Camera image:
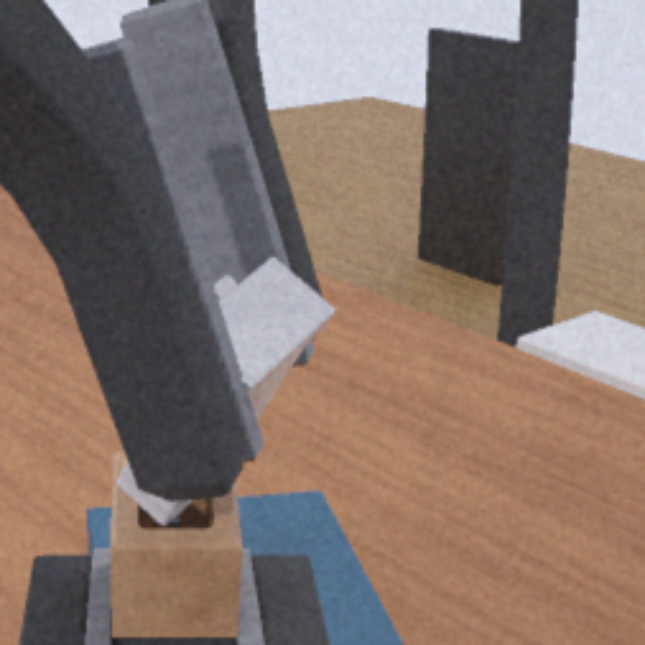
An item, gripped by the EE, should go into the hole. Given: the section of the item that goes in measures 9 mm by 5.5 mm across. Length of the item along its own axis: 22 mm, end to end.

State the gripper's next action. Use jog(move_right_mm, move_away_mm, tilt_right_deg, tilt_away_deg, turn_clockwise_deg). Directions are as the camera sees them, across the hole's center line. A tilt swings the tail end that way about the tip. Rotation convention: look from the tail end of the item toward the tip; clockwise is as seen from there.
jog(0.2, -0.1, -16, 25, -37)

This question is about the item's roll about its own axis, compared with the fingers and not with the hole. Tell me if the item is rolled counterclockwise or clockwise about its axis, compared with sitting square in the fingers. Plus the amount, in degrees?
13° clockwise

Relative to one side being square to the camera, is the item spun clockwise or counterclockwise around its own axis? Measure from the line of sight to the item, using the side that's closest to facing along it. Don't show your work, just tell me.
Clockwise
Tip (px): (172, 474)
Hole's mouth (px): (174, 494)
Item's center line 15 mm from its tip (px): (230, 374)
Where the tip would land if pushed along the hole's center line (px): (172, 493)
